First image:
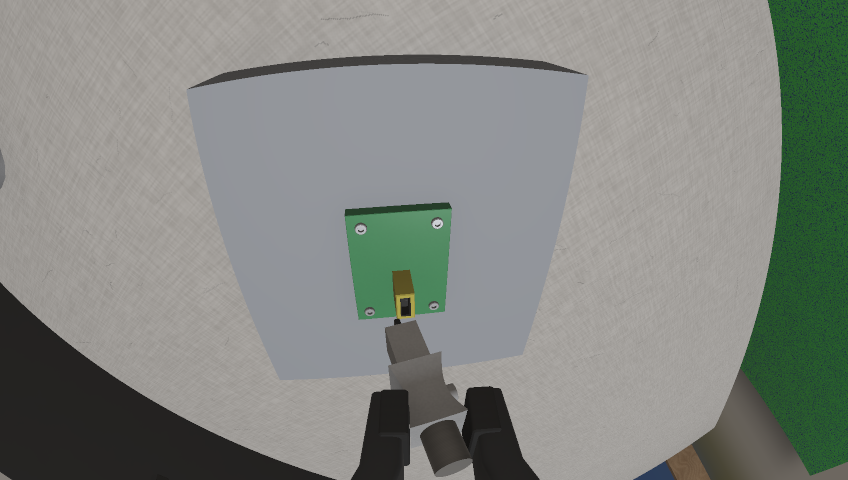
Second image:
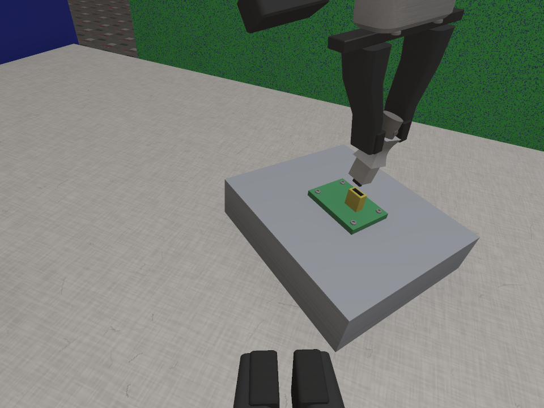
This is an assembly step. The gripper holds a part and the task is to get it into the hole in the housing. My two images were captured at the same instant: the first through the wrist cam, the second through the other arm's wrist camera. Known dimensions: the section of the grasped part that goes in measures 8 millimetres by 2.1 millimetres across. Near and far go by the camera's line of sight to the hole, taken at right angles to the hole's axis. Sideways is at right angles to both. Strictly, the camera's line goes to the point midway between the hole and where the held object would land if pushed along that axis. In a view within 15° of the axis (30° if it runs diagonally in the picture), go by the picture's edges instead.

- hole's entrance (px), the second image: x=357, y=191
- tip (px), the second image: x=356, y=183
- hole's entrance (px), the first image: x=405, y=307
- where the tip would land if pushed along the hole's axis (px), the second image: x=353, y=193

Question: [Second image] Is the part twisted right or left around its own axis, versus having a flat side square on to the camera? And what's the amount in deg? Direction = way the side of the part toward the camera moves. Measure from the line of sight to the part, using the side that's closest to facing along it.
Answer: Hard to tell from this view: probably between 37 deg left and 3 deg right. I'd look again from closer, or from another side.

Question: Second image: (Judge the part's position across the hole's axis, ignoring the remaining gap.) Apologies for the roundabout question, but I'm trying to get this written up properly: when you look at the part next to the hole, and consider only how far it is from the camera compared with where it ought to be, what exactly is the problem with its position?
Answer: It's too close to the camera

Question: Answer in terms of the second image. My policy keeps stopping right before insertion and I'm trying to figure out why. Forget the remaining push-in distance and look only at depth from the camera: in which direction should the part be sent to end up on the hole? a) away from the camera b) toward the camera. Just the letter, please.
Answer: a

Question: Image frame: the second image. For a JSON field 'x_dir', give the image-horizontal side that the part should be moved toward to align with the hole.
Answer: right

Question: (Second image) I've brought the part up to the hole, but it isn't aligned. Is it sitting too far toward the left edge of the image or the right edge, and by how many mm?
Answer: The left edge, 3 mm
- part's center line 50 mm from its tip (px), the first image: x=445, y=449
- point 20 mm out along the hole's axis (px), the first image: x=412, y=347

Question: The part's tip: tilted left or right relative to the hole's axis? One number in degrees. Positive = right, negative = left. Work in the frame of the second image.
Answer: -9

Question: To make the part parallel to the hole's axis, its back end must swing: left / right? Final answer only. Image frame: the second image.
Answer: left

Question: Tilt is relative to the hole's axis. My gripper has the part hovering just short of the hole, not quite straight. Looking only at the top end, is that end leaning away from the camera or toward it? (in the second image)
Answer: Away from the camera.

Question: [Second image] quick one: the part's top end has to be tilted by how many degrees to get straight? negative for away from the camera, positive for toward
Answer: +6°
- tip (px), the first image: x=396, y=325
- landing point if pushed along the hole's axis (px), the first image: x=394, y=307
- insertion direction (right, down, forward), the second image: [-0.09, 0.76, 0.64]

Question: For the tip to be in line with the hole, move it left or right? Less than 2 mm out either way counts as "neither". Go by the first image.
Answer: right

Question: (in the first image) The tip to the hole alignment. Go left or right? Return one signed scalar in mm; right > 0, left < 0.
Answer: 4

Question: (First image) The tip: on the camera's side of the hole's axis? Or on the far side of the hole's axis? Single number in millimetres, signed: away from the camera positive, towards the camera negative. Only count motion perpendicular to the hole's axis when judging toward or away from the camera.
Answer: -1
